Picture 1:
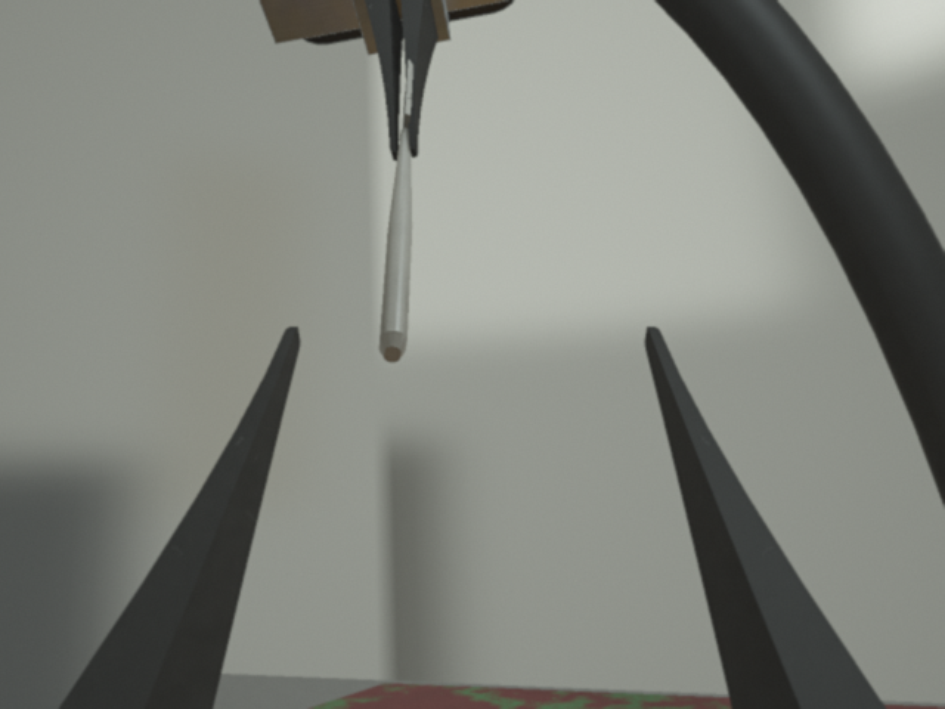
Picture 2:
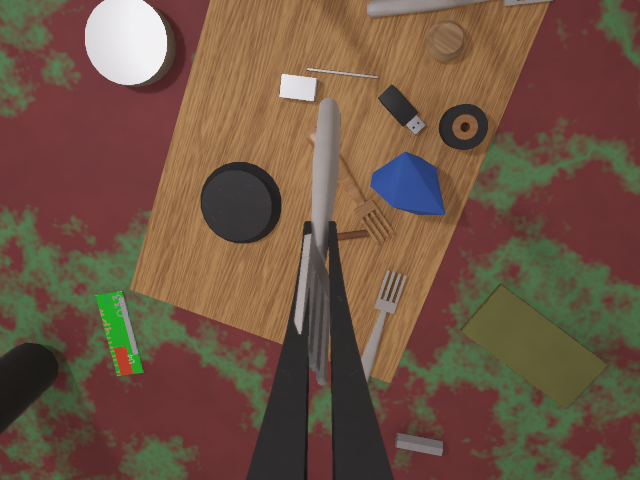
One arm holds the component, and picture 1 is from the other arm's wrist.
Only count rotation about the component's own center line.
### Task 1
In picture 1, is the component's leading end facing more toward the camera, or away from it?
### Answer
Toward

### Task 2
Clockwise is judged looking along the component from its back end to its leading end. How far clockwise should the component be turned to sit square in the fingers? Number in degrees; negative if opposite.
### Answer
19

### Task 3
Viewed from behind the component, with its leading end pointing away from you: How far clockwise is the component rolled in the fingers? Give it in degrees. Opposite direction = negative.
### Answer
-19

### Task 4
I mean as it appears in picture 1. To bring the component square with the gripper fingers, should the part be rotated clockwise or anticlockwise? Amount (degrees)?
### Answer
Anticlockwise, 19 deg

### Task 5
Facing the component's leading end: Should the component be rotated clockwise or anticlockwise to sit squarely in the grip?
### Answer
Anticlockwise
